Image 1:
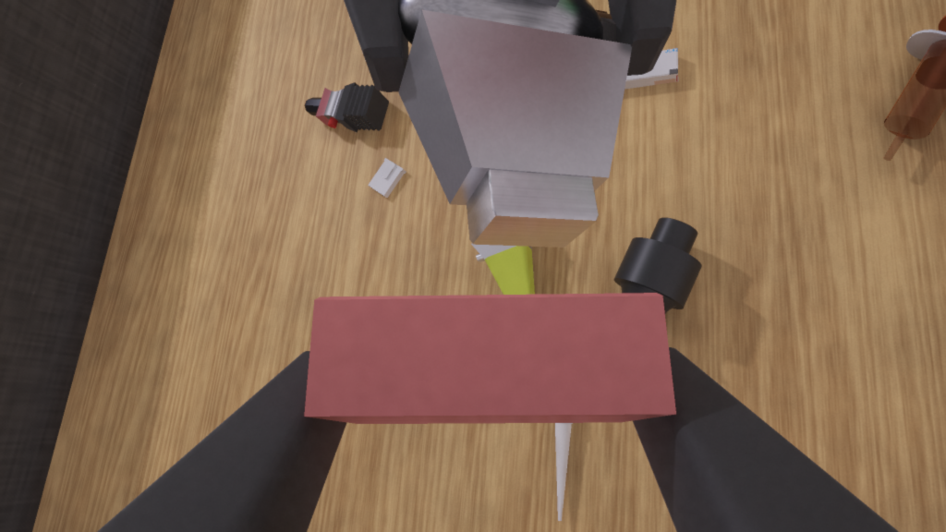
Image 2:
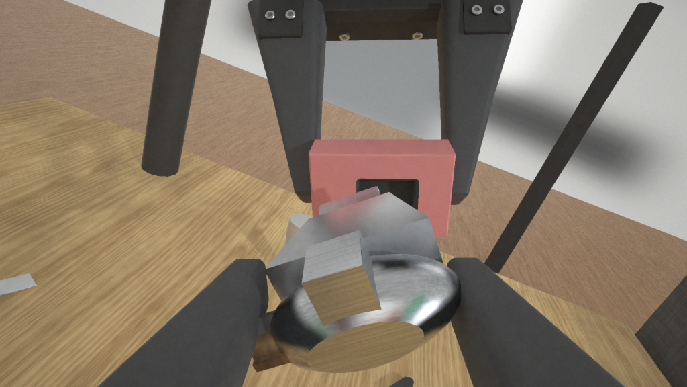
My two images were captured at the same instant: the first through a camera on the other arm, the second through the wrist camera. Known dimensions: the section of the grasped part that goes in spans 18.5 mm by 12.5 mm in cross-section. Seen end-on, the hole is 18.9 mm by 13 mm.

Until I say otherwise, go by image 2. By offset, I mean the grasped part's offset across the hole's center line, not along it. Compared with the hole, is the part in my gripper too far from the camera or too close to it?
It's too close to the camera.
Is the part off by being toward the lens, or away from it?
Toward the lens, 2.2 mm.
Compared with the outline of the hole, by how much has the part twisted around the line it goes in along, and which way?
Anticlockwise, 19°.
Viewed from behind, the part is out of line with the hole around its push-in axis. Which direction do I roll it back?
Clockwise
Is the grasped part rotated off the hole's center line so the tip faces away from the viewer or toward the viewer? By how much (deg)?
1° toward
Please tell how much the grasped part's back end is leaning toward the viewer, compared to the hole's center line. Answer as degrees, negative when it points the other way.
-1
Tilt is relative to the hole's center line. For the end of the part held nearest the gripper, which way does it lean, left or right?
right
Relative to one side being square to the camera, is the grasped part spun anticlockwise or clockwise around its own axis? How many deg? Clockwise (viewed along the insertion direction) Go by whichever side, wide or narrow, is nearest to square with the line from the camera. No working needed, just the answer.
16° anticlockwise
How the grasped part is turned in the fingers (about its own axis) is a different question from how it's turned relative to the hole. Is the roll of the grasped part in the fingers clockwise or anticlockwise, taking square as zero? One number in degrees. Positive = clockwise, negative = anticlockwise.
-19
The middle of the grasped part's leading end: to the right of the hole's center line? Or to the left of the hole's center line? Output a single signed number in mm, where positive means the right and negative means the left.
-10.2
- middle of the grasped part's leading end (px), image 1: (532, 232)
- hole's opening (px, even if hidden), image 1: (473, 318)
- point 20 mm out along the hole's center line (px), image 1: (472, 206)
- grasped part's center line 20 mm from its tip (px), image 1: (519, 129)
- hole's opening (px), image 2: (387, 199)
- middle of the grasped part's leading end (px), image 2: (355, 211)
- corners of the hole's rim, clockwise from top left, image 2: (359, 181), (416, 181), (414, 216), (359, 215)
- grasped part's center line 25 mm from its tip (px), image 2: (358, 260)
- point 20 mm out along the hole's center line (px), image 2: (388, 228)
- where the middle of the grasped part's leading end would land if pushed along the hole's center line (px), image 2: (357, 192)
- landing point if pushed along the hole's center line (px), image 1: (536, 315)
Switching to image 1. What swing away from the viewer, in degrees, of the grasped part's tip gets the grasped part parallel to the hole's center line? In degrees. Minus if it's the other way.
1
